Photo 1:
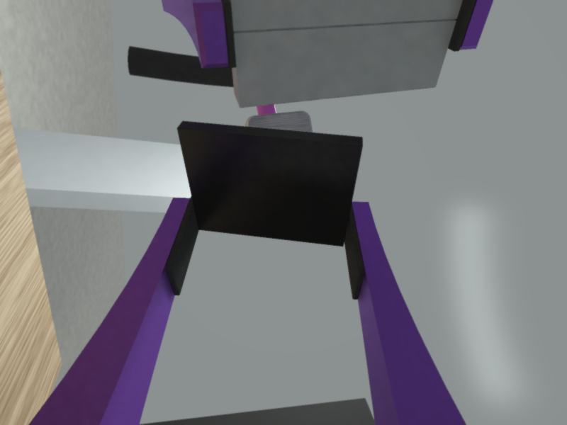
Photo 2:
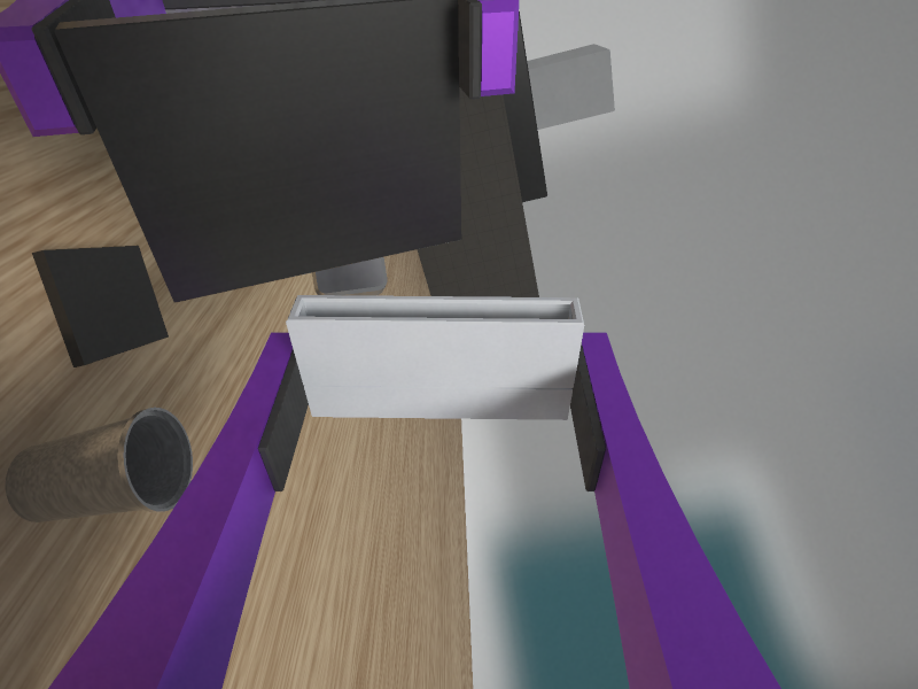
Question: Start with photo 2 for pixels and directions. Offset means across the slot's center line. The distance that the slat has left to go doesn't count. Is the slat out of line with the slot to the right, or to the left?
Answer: left
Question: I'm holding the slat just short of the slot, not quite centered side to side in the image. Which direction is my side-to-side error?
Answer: Leftward.
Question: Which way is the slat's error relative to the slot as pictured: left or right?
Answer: Left
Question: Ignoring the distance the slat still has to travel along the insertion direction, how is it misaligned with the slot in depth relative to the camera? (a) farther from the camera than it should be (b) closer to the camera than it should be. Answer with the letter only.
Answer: a
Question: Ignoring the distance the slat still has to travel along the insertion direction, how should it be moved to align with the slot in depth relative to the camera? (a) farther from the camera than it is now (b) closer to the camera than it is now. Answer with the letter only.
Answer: b
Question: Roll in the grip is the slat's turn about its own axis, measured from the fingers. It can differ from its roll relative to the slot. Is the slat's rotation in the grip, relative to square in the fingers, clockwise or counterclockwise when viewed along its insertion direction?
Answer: Counterclockwise
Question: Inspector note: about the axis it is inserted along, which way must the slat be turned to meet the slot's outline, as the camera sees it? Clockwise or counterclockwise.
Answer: clockwise
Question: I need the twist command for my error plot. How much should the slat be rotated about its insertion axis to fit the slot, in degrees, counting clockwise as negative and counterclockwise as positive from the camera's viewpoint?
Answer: -23°
